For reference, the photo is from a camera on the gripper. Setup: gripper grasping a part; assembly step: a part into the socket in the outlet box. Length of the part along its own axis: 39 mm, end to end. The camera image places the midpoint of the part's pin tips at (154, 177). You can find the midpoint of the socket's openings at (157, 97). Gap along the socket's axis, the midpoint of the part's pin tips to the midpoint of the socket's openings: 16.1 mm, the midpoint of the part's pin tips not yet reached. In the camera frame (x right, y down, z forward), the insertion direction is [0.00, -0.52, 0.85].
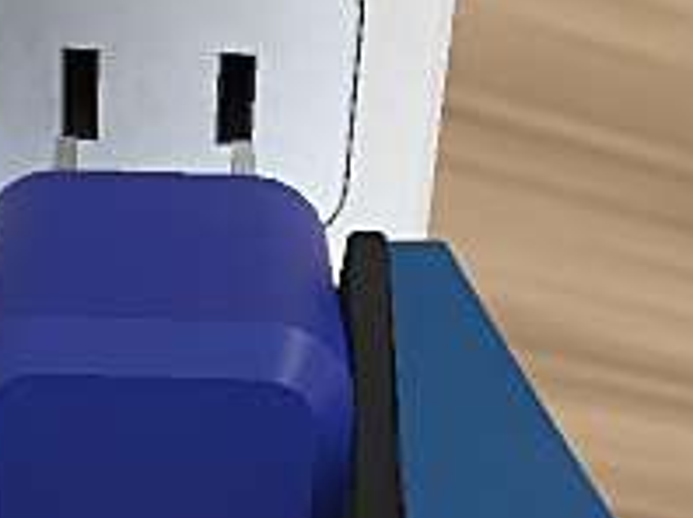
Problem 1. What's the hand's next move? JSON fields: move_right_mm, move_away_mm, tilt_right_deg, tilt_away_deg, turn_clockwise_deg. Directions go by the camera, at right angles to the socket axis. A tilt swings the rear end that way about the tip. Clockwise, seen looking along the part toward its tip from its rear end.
{"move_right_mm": 0.1, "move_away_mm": 0.0, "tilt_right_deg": 0, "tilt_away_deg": 0, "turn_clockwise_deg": 0}
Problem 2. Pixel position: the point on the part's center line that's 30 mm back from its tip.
(149, 386)
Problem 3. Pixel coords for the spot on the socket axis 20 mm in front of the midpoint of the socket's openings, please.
(154, 200)
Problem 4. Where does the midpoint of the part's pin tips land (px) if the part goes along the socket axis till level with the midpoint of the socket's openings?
(156, 97)
